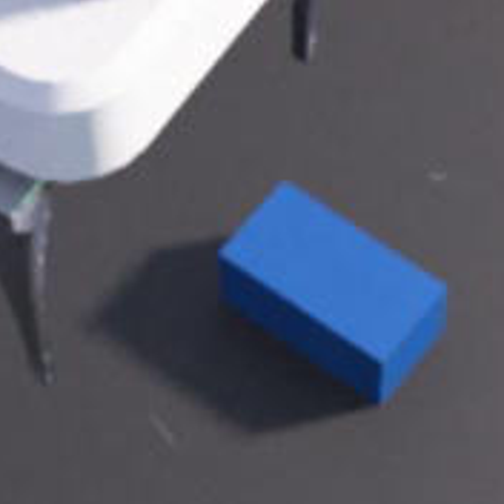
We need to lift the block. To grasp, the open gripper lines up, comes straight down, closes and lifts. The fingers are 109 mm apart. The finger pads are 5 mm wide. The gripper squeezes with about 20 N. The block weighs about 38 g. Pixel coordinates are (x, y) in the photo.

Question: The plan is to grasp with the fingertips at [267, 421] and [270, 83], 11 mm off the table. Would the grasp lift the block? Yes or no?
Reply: No
